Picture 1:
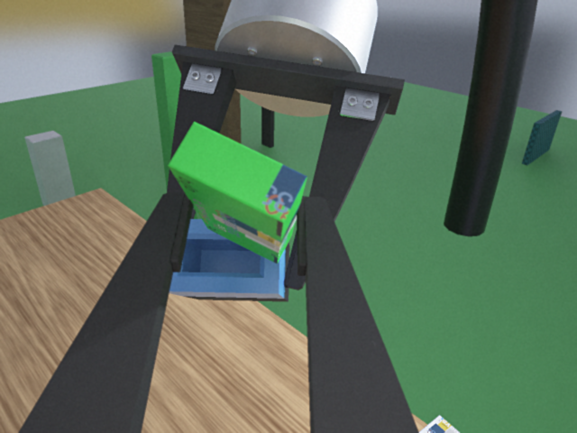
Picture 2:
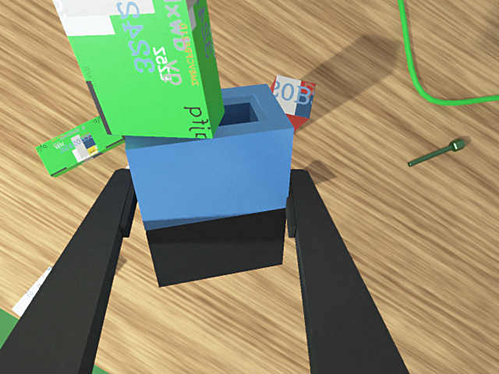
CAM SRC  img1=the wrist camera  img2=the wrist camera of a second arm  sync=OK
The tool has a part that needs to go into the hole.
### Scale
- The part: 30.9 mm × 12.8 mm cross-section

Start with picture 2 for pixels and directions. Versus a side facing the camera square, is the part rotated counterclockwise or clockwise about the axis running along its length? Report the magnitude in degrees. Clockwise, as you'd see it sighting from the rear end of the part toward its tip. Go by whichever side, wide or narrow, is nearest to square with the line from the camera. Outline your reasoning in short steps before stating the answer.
Across its tip, its midline runs from (119, 123) to (217, 125)
Square to the camera, that would run from (113, 137) to (218, 111)
So it's rolled about 29° clockwise
Answer: Clockwise, 29°
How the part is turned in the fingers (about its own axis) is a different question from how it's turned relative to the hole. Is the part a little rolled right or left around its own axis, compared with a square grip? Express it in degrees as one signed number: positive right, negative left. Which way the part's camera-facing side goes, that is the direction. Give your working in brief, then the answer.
Across its tip, its midline runs from (119, 123) to (217, 125)
Square in the fingers, that would run from (113, 136) to (218, 113)
So it's rolled about 25° left
Answer: -25
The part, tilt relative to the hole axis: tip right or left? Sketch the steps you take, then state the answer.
Tip at (166, 124)
30 mm back along its center line: (136, 15)
If it were straight, that would be at (149, 13)
The difference has a component of 13.6 px left
At about 4.37 px/mm, that's 13.6 / 4.37 = 3.1 mm
Its rear end leans asin(3.1 / 30) = 6° that way, so its tip points right
Answer: Right
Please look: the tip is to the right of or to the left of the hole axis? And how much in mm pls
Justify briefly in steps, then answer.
Tip at (166, 124), hole at (204, 112)
Gap along the axis ≈ 2.7 mm
Pushed straight in, it lands at (168, 132)
Its miss has a component of 38.7 px left
Scale that way ≈ 3.39 px/mm
Offset = 38.7 / 3.39 = 11.4 mm
Answer: Left, 11.4 mm
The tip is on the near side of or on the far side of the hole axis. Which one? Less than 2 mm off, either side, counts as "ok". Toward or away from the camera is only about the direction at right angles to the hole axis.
Near side
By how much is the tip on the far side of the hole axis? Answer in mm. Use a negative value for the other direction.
-9.5
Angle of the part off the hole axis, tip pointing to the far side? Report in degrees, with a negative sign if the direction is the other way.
0
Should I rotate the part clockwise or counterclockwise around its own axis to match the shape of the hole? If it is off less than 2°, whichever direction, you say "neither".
Counterclockwise
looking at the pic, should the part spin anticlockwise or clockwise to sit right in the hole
anticlockwise
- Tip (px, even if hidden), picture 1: (249, 232)
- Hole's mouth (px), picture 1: (220, 255)
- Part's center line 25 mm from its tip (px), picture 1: (247, 218)
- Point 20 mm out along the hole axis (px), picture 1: (209, 246)
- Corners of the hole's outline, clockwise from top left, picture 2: (151, 108), (249, 96), (260, 117), (153, 130)
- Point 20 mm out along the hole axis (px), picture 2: (199, 48)
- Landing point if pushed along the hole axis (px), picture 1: (250, 233)
